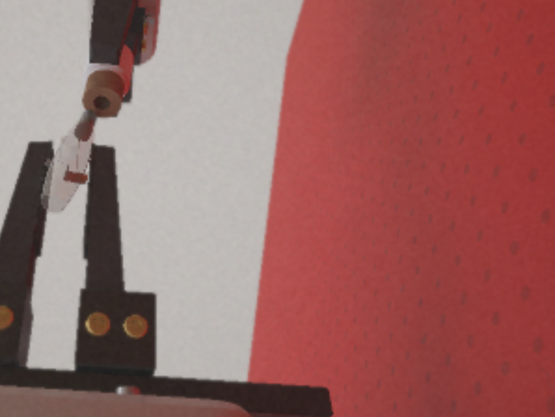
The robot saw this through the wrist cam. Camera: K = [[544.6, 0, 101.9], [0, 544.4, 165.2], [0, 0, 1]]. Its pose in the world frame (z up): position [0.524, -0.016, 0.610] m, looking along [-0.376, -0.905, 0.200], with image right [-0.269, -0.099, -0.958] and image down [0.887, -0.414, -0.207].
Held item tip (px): (90, 115)
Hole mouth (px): (101, 102)
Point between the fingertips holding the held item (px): (72, 151)
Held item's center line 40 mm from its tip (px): (54, 199)
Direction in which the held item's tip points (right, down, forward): [0.21, -0.60, 0.77]
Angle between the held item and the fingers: 18 degrees
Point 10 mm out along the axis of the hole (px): (97, 125)
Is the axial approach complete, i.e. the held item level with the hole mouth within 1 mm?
Yes
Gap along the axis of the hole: 0 mm
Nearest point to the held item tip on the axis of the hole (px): (101, 104)
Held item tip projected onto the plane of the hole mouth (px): (90, 114)
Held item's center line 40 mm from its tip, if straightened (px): (68, 216)
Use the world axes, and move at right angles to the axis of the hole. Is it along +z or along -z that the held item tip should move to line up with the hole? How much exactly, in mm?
-z, 4 mm
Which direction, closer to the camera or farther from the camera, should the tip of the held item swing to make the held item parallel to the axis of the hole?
Closer
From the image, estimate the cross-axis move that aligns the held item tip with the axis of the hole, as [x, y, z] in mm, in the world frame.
[-2.2, 4.4, -3.5]
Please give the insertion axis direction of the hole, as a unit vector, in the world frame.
[-0.93, -0.33, 0.16]
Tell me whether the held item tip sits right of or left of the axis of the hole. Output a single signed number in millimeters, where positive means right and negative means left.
-3
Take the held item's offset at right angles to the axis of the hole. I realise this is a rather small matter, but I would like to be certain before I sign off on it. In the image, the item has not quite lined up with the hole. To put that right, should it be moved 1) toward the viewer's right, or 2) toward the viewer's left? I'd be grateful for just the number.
1
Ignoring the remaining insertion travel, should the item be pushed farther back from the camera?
No.
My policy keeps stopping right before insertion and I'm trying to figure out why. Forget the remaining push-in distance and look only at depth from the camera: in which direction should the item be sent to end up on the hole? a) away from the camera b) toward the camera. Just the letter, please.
b
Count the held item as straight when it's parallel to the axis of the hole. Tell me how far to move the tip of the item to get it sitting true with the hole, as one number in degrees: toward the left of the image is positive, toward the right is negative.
6°
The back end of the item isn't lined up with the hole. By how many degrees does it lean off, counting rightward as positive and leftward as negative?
-6°
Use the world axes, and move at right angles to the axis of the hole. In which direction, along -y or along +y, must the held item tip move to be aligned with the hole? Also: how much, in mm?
+y, 4 mm
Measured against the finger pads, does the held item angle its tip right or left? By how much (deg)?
Right, 9 degrees
